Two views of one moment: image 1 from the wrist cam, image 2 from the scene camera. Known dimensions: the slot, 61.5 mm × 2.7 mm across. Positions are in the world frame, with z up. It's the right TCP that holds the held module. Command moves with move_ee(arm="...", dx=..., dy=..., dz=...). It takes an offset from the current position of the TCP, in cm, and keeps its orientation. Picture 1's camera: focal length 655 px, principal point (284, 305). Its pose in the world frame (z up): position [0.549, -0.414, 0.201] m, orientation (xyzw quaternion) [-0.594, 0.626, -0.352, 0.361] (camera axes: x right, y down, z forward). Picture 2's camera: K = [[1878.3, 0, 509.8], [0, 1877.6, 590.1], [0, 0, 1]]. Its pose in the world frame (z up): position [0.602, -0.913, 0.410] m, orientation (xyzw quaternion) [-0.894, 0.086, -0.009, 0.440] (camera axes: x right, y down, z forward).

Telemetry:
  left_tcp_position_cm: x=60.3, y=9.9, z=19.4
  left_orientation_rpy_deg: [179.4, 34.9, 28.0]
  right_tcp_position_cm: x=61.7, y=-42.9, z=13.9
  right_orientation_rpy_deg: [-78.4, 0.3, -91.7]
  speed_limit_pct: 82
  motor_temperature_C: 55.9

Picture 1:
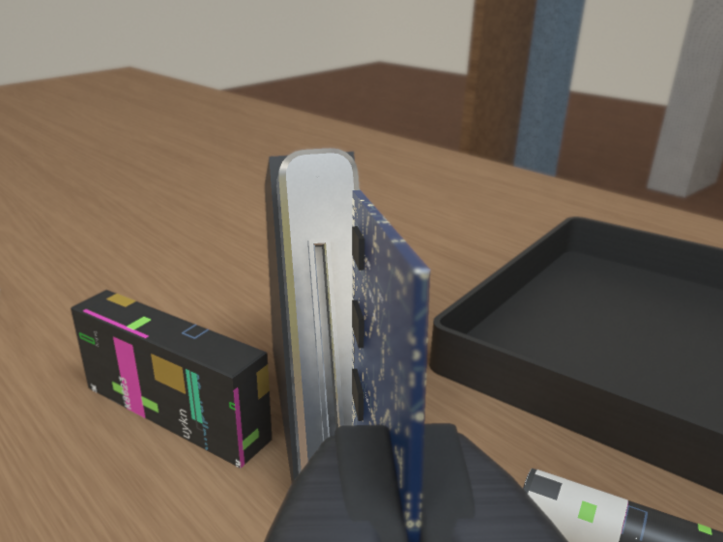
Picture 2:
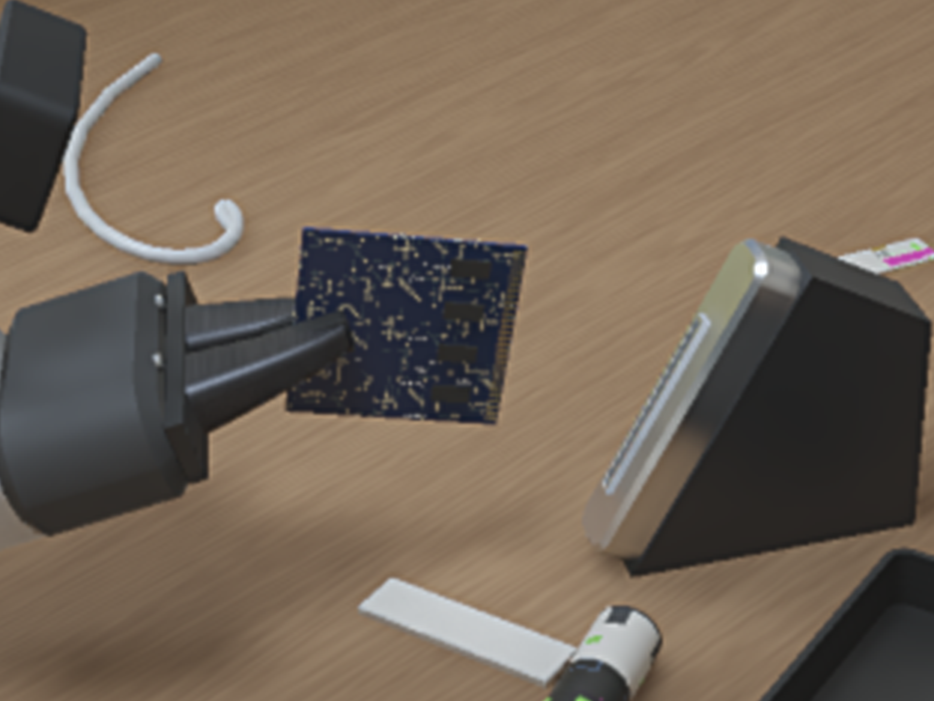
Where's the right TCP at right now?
x=61.7, y=-42.9, z=13.9

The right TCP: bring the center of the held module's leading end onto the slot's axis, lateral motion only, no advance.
move_ee(arm="right", dx=-0.3, dy=-0.1, dz=-0.5)
